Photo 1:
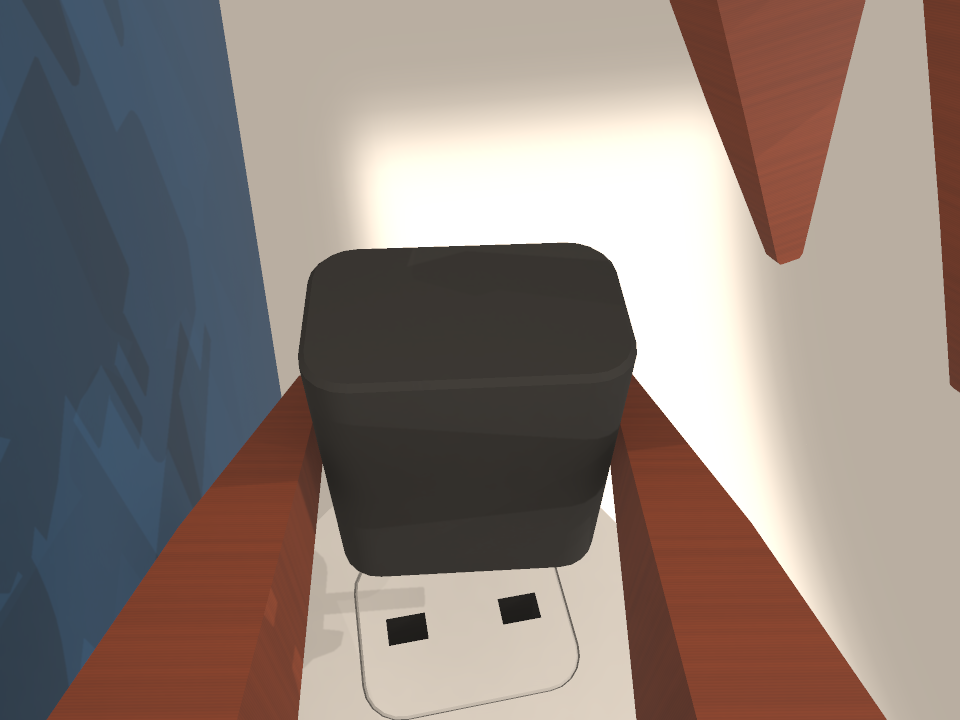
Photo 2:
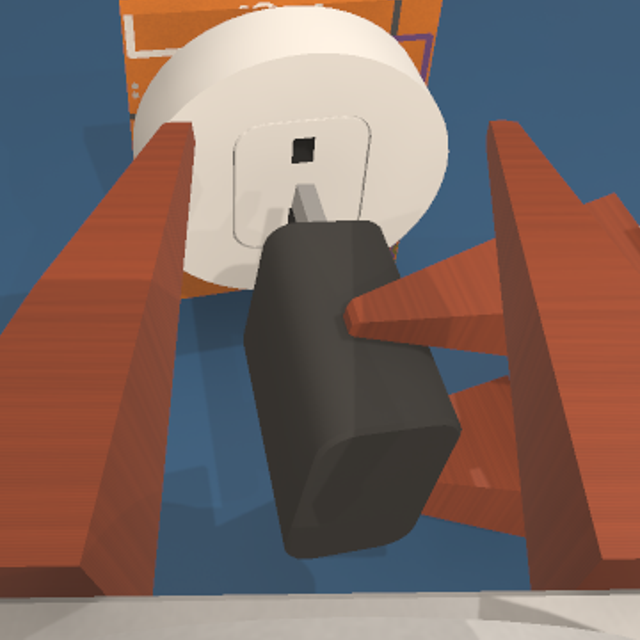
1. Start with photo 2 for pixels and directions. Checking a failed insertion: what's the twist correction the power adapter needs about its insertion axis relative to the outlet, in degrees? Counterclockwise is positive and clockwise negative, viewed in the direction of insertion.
7°
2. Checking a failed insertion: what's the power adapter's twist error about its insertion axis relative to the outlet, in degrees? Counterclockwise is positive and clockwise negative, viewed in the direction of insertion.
-7°
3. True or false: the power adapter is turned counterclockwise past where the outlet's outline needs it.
False
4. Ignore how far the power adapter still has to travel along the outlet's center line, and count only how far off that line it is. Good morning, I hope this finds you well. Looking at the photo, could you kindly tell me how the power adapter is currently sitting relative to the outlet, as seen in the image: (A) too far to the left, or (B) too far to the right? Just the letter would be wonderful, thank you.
A
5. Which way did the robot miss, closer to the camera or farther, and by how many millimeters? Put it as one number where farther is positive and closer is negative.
-3 mm
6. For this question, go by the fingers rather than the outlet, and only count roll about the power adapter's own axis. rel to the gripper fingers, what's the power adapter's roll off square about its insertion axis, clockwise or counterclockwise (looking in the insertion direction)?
counterclockwise
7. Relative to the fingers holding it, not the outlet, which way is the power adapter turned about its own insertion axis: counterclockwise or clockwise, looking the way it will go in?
Counterclockwise
